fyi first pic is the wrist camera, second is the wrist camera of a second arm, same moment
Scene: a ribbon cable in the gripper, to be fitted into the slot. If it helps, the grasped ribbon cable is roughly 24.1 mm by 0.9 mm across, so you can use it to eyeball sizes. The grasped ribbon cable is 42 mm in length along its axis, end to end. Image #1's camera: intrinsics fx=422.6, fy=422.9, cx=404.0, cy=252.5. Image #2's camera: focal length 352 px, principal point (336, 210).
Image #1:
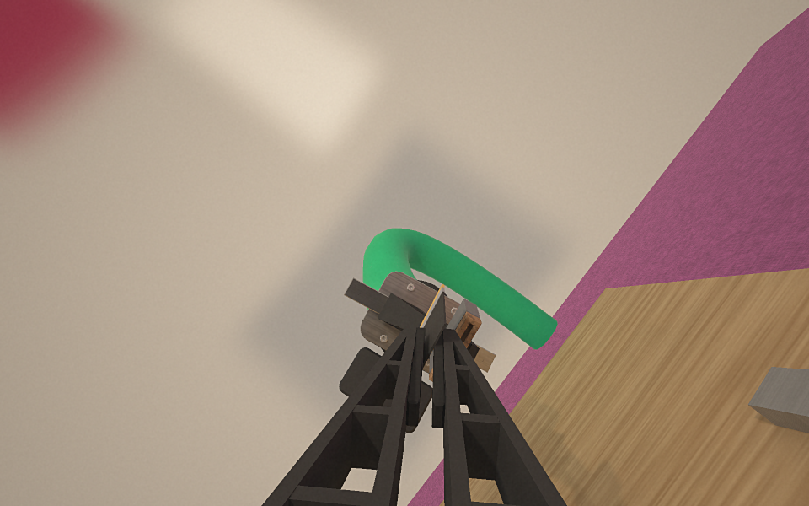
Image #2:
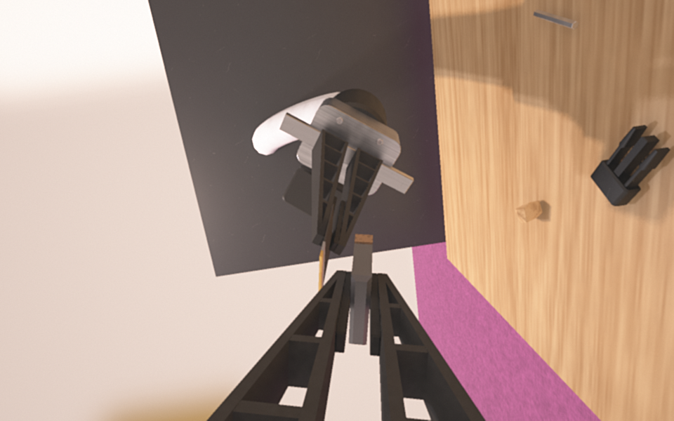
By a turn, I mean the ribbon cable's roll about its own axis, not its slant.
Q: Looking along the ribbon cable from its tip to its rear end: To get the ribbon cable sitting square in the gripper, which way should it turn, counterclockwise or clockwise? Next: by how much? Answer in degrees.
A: 24° clockwise
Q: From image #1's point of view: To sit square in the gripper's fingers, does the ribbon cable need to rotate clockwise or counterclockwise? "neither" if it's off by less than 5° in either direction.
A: Counterclockwise
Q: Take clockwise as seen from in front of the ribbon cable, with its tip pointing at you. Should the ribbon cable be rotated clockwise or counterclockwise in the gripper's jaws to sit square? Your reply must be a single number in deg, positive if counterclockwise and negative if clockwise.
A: -24
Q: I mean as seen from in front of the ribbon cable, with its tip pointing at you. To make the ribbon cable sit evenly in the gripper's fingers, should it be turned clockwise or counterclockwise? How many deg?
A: 24° clockwise
